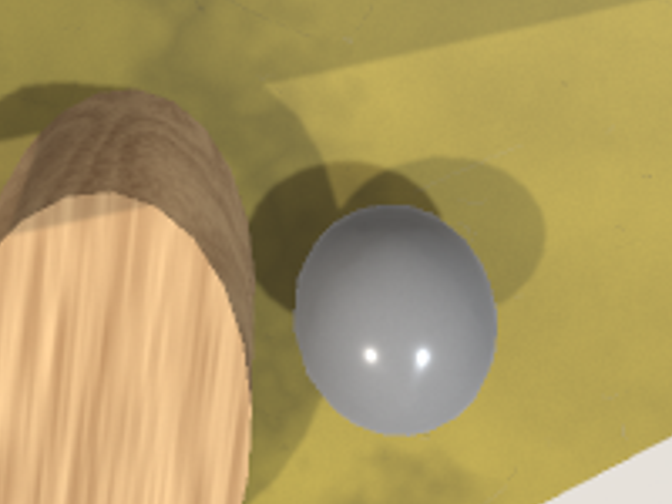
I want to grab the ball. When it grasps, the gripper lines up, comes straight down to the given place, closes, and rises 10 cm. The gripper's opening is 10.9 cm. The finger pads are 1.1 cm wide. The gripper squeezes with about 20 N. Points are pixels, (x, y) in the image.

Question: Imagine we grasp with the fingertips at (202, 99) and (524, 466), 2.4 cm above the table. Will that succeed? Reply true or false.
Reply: true
